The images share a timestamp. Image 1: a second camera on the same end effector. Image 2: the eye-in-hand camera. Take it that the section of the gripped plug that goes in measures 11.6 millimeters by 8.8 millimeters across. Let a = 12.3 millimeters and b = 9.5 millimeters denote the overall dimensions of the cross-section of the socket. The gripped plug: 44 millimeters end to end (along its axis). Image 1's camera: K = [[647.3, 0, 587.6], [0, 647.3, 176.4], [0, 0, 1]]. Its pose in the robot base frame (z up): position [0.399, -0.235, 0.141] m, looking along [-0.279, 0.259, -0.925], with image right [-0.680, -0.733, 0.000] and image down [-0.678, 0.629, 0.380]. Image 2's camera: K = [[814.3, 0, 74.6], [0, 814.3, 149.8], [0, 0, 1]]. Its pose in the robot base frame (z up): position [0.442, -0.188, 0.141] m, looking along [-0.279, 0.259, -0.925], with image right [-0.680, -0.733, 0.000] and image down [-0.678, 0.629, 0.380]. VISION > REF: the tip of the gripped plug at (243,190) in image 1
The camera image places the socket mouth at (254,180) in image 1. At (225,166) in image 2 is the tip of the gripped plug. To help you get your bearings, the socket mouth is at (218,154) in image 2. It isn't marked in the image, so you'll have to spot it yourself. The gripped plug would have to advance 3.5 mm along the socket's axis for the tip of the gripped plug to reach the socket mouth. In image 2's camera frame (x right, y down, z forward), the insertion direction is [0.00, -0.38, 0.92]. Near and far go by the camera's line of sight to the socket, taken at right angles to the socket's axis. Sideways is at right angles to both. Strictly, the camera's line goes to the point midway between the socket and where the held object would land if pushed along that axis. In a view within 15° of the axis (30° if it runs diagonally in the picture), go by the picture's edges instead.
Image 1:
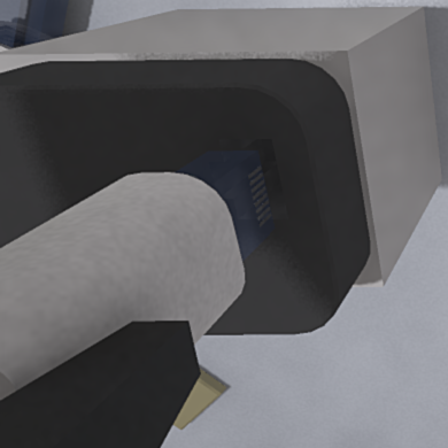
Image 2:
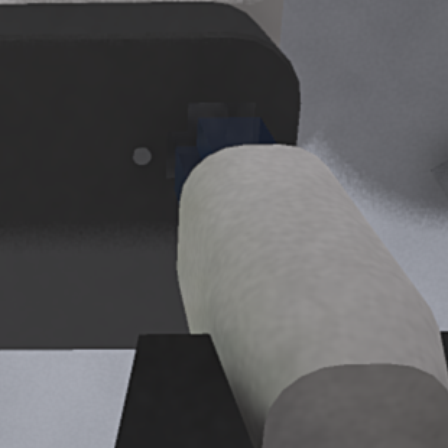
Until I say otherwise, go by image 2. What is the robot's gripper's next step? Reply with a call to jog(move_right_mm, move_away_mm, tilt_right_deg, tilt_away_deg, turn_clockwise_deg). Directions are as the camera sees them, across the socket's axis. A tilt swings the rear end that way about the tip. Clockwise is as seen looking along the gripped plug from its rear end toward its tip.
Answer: jog(-0.2, 0.0, 0, 0, 0)
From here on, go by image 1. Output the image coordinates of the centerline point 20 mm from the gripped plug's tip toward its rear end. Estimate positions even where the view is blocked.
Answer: (152,263)
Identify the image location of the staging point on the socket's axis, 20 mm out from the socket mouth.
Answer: (170,248)
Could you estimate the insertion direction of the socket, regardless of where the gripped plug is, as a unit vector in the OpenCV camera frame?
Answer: [0.00, -0.38, 0.92]
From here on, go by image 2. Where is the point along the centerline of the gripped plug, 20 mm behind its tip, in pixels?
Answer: (266,259)
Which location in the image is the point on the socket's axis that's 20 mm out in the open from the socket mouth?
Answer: (254,240)
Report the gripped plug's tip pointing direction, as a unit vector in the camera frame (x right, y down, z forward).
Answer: [0.00, -0.38, 0.92]
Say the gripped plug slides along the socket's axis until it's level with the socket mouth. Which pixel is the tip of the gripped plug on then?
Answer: (220,154)
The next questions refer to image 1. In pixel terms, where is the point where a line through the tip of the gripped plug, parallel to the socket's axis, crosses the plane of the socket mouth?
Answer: (255,180)
